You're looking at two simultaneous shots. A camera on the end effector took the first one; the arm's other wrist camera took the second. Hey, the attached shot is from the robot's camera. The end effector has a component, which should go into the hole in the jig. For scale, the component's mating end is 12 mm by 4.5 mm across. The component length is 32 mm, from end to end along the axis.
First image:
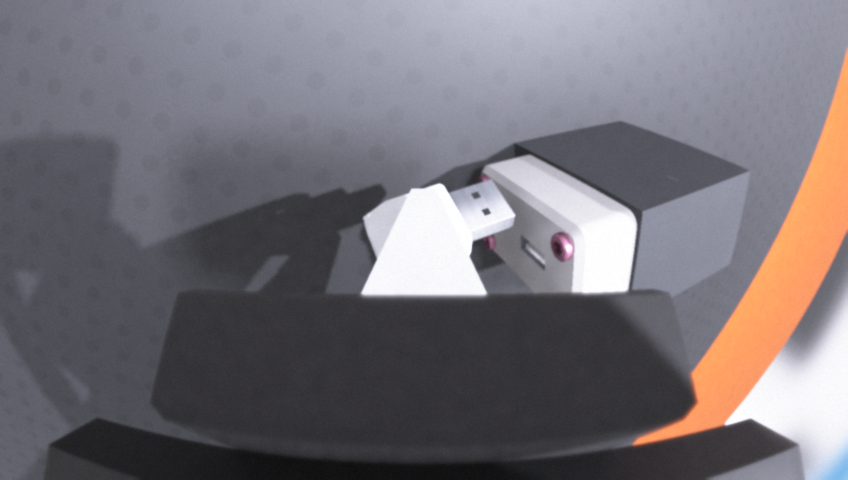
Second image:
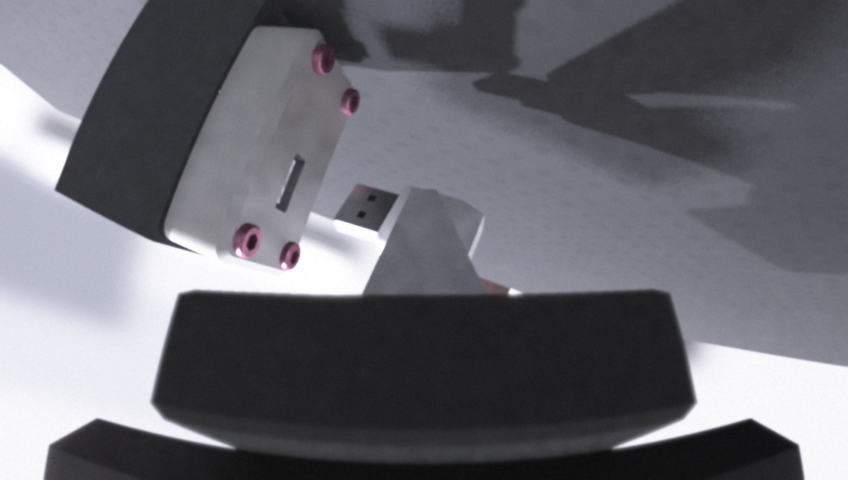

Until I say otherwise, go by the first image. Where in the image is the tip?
(501, 202)

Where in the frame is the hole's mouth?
(532, 252)

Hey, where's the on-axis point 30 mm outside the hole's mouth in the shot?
(422, 288)

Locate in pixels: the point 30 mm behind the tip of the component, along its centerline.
(380, 243)

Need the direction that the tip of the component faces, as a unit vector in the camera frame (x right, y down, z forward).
[0.93, -0.32, 0.19]

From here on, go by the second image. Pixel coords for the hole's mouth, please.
(290, 183)

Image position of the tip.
(346, 206)

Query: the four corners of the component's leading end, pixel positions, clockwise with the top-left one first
(357, 182), (359, 195), (336, 231), (332, 218)

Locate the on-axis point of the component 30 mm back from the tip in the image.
(467, 242)

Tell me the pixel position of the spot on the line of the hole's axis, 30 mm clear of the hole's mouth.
(425, 221)

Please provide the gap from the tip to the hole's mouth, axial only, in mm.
7 mm

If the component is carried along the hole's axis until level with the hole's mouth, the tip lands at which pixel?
(320, 198)

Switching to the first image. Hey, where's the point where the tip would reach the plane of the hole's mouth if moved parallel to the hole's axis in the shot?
(528, 194)

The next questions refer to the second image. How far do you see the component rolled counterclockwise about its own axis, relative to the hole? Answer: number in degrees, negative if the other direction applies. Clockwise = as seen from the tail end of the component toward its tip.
-26

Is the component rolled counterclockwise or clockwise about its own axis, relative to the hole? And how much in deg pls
clockwise, 26 degrees

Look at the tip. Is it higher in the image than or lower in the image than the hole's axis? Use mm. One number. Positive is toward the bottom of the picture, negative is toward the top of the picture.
2

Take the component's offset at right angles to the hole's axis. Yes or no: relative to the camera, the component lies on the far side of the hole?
Yes

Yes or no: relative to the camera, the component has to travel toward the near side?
Yes

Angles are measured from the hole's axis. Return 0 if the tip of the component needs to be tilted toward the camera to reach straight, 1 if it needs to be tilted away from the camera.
0

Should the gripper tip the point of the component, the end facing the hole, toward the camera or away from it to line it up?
Toward the camera

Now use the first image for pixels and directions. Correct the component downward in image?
Yes

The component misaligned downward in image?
No
